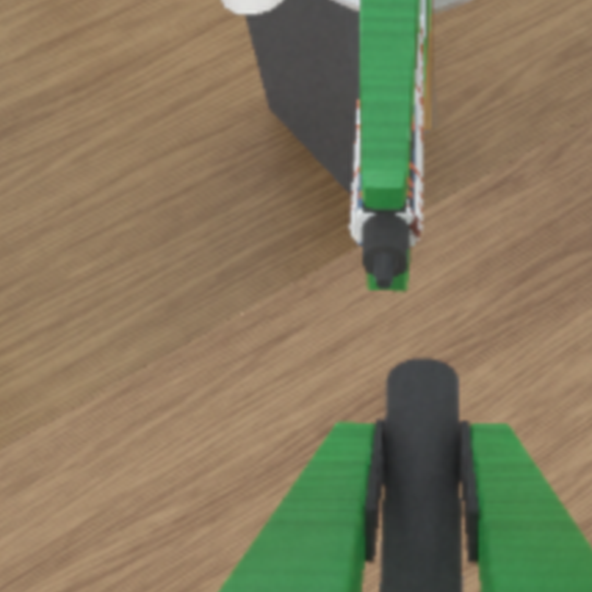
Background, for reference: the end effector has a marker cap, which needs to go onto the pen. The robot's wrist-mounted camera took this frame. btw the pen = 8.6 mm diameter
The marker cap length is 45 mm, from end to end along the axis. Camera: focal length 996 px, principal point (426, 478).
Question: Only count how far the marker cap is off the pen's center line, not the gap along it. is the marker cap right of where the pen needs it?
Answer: yes
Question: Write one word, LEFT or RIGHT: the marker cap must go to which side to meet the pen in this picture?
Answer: LEFT
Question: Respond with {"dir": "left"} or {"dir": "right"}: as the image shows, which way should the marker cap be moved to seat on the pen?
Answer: {"dir": "left"}
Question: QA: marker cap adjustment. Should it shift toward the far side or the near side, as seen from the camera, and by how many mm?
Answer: Near side, 6.8 mm
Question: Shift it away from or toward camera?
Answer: Toward
